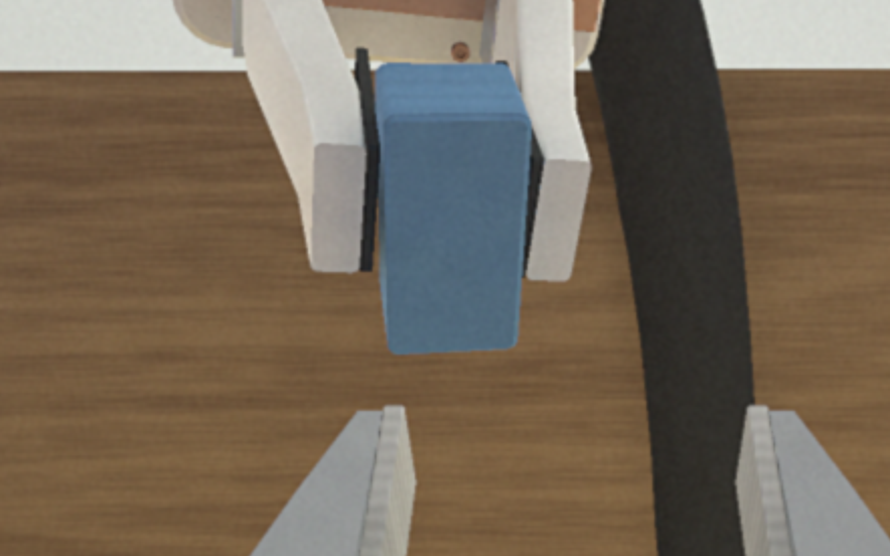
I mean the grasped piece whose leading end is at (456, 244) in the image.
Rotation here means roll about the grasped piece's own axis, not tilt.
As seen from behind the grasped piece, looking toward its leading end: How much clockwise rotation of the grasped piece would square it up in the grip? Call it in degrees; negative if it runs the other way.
-5

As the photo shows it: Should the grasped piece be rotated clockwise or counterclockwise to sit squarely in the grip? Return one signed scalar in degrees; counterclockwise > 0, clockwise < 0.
-5

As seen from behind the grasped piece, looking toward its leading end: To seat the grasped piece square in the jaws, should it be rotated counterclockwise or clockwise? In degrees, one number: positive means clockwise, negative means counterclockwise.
-5
